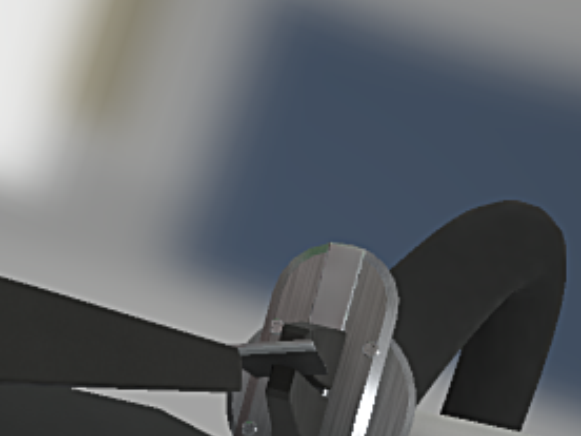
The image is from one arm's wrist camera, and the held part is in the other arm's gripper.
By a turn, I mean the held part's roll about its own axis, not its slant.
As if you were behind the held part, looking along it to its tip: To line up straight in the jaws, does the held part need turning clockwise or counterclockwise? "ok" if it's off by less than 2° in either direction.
Counterclockwise
